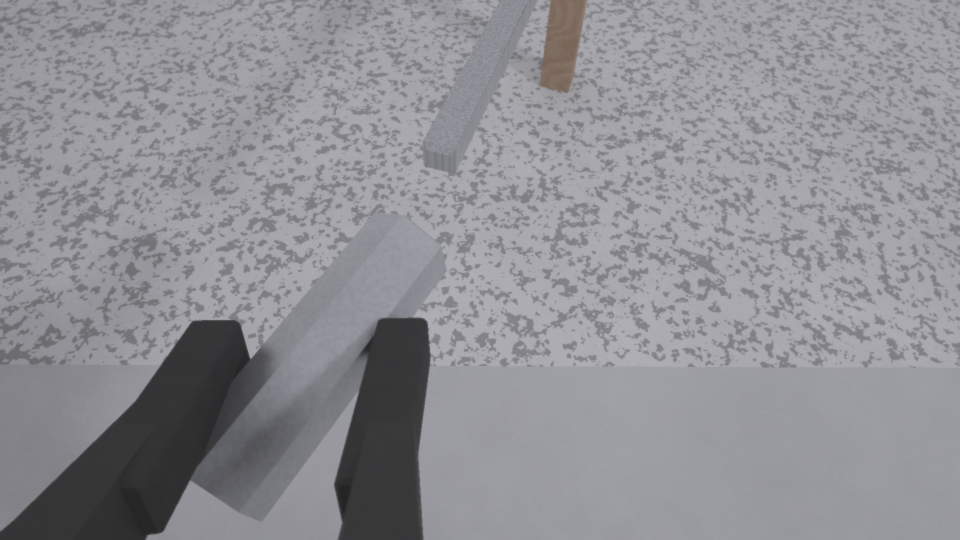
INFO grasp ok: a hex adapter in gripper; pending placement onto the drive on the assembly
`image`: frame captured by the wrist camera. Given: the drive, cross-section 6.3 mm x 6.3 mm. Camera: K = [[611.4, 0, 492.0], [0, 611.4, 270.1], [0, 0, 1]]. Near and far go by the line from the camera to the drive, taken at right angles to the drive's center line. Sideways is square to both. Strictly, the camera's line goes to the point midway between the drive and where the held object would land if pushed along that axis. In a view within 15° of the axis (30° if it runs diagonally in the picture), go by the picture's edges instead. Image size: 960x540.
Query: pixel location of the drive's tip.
(437, 161)

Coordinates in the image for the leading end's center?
(412, 240)

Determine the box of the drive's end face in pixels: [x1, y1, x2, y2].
[423, 147, 451, 175]

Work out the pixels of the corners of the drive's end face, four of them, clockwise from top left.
(423, 147), (451, 153), (451, 175), (424, 168)

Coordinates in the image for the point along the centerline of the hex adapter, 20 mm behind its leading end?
(337, 335)

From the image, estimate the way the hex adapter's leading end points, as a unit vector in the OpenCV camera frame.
[0.52, -0.75, 0.41]

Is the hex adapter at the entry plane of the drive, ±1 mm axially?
no

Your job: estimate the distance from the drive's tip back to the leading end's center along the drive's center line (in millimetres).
18

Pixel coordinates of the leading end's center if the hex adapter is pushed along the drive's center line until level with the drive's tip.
(447, 169)

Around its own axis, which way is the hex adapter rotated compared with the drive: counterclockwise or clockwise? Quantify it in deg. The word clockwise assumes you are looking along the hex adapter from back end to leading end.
3° counterclockwise

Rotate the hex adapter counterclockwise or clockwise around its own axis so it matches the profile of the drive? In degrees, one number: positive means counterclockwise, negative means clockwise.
-3

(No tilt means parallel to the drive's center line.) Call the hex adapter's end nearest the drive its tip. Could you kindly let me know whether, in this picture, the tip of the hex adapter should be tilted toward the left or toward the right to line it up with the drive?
The tip should be tilted toward the left.

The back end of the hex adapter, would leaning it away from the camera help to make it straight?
No

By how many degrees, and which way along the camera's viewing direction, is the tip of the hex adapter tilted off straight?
13° toward the camera

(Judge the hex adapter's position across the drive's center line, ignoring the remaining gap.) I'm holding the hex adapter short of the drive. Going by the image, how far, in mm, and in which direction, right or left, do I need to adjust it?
2 mm, left

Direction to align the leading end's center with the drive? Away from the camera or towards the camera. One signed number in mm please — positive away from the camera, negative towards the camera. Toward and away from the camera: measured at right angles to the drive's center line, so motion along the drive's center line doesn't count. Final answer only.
-1
